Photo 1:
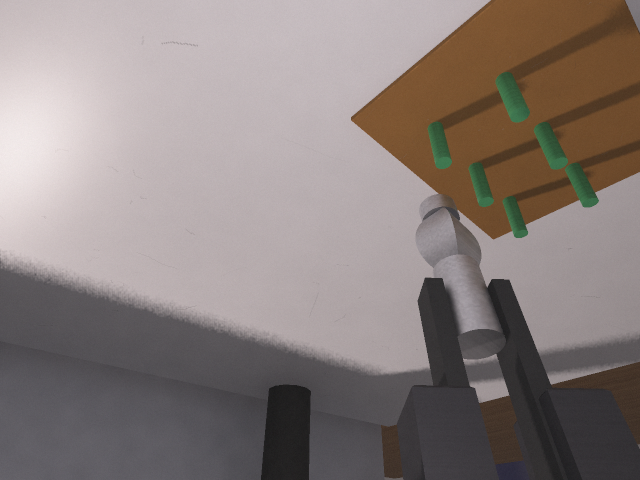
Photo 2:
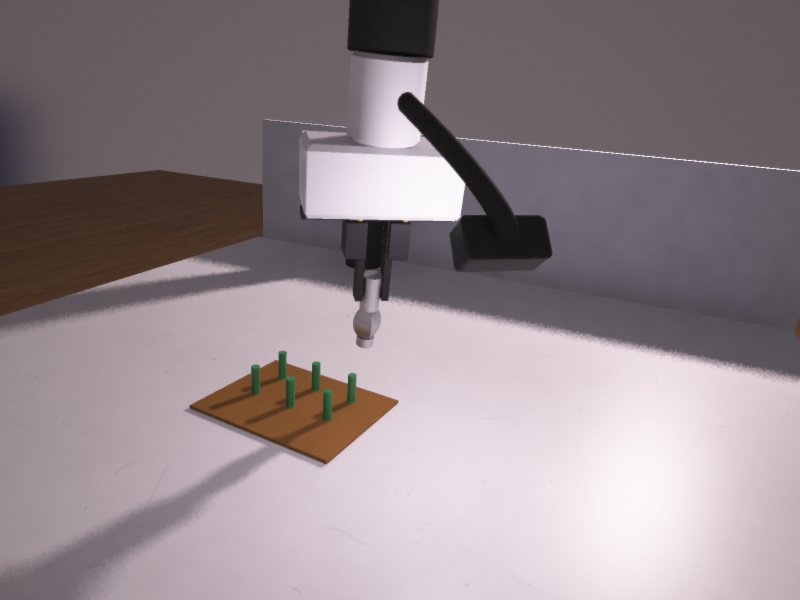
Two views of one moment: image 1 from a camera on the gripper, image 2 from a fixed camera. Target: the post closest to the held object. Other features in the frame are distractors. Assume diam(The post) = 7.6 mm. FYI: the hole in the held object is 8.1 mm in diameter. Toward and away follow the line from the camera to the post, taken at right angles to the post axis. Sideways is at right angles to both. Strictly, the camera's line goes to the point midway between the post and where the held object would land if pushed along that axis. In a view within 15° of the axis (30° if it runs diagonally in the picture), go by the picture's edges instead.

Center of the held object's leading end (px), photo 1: (436, 208)
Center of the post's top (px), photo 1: (443, 163)
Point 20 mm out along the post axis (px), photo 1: (451, 194)
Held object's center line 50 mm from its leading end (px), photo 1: (464, 300)
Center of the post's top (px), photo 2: (352, 374)
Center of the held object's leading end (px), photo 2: (364, 343)
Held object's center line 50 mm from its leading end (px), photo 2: (370, 293)
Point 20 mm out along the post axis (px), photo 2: (353, 354)
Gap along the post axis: 30.9 mm
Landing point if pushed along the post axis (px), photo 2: (362, 375)
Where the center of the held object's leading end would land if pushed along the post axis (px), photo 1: (426, 158)
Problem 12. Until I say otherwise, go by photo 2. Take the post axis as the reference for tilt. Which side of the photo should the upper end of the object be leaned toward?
The left.
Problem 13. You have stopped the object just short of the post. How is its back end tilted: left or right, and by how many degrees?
Right, 3°
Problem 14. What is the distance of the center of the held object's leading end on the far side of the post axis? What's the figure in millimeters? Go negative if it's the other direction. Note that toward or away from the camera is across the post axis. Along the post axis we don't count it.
-1.0
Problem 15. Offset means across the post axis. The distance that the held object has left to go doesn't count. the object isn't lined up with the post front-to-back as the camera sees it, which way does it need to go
back, away from the camera
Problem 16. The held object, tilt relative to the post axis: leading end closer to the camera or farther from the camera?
Farther
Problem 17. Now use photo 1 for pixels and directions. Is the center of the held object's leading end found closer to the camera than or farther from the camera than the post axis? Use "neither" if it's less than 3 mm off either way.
Closer
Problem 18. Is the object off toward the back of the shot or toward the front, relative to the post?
Toward the front
